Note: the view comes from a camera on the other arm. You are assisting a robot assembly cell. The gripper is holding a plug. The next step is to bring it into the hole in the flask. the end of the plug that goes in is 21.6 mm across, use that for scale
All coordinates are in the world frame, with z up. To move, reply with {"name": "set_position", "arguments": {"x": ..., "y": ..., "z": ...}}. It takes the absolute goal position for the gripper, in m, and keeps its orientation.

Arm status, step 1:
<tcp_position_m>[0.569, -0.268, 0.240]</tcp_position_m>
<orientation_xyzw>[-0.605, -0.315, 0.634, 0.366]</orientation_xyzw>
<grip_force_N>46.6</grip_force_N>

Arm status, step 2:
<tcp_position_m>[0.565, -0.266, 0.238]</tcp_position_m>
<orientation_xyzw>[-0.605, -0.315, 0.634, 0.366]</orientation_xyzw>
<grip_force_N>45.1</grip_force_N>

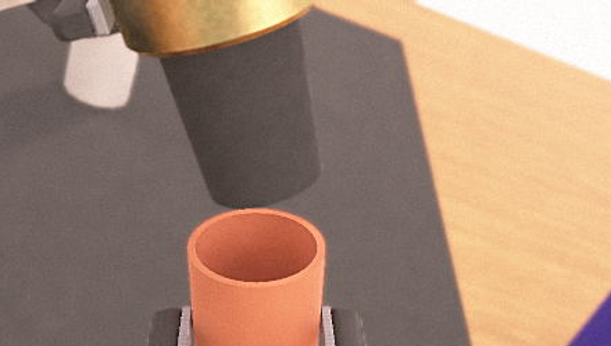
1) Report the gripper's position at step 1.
[0.569, -0.268, 0.240]
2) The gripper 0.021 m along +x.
{"name": "set_position", "arguments": {"x": 0.586, "y": -0.266, "z": 0.238}}
